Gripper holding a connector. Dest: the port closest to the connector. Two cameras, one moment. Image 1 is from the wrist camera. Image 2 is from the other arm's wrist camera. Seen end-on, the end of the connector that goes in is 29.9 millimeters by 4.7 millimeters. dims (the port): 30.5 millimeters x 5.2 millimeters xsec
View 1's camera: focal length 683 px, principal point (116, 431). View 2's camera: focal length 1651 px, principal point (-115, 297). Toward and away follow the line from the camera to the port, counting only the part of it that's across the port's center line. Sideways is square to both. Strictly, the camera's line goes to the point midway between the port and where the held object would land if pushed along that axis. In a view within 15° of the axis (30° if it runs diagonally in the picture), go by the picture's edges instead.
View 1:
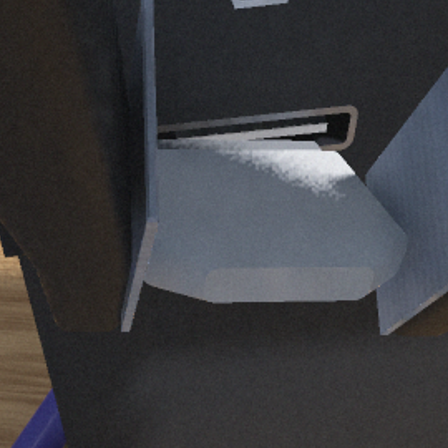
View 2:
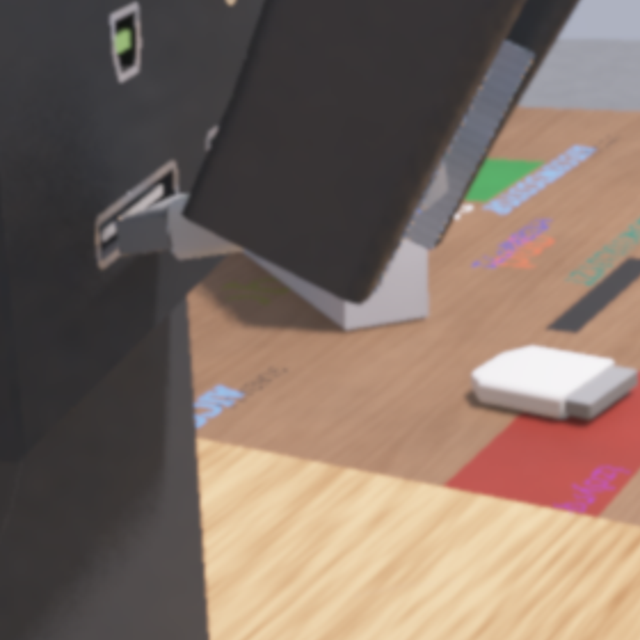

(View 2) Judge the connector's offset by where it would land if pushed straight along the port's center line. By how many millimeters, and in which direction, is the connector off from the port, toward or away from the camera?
5.2 mm toward the camera

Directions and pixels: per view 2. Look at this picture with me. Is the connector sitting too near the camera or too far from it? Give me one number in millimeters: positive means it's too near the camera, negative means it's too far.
+5.2 mm

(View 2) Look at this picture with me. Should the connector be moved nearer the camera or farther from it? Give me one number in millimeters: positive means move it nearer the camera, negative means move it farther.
-5.2 mm

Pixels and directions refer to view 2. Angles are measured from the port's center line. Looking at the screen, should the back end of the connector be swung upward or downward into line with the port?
downward

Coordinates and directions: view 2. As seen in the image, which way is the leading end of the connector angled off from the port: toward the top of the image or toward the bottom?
bottom

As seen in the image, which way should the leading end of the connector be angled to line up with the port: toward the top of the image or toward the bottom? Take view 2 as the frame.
top

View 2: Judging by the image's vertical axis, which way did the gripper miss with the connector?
Down

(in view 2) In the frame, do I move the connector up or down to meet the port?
up

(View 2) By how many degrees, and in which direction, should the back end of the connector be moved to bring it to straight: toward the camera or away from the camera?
2°, toward the camera

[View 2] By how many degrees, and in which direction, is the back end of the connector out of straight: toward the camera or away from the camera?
2°, away from the camera
